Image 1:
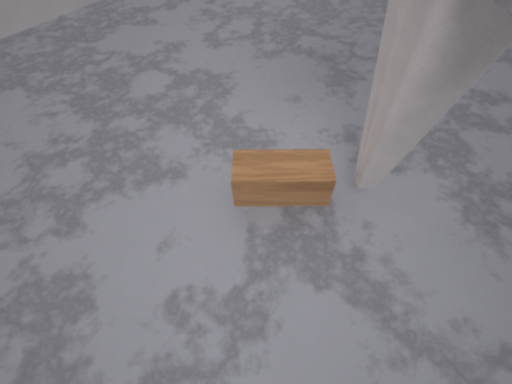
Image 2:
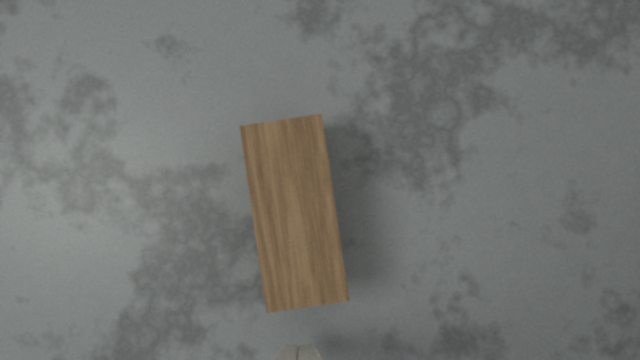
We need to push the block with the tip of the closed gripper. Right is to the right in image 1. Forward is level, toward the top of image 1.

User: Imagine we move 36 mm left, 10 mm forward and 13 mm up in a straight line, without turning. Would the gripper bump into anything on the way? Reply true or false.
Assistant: true
